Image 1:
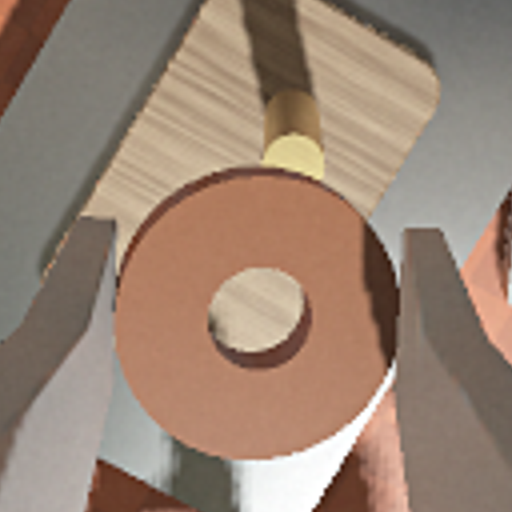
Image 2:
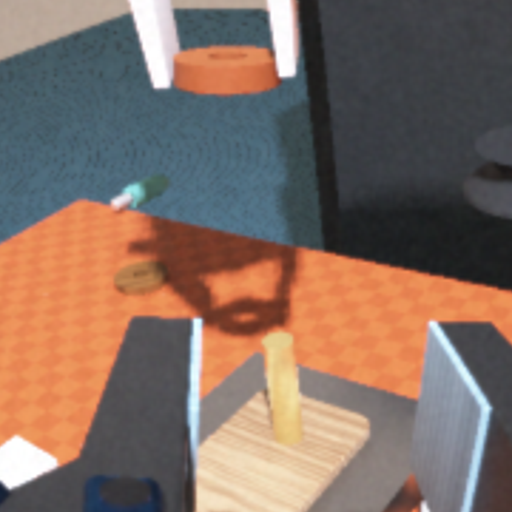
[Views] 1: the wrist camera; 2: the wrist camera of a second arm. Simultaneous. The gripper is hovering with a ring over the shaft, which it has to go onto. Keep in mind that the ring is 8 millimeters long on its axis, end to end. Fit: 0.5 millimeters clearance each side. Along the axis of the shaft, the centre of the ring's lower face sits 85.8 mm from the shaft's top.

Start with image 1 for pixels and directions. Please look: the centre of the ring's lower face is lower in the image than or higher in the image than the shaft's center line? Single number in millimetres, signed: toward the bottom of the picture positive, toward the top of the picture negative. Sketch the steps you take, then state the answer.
Leading end at (253, 302), shaft at (293, 165)
Gap along the axis ≈ 85.8 mm
Pushed straight on, it lands at (261, 139)
Its miss has a component of 26.8 px toward the top of the picture
Scale that way ≈ 5.97 px/mm
Offset = 26.8 / 5.97 = 4.5 mm
Final answer: -4.5
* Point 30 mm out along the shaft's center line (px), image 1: (295, 212)
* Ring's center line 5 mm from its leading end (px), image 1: (257, 313)
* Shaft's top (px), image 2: (277, 340)
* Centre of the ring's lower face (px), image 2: (227, 82)
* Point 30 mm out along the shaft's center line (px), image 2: (267, 260)
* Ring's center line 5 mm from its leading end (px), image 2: (227, 65)
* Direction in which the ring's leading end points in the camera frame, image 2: [0.03, 0.94, 0.33]
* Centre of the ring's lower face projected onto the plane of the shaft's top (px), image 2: (262, 334)
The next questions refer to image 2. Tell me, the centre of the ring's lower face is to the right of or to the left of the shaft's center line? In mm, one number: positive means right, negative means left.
-4.5
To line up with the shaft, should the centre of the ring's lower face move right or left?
Right
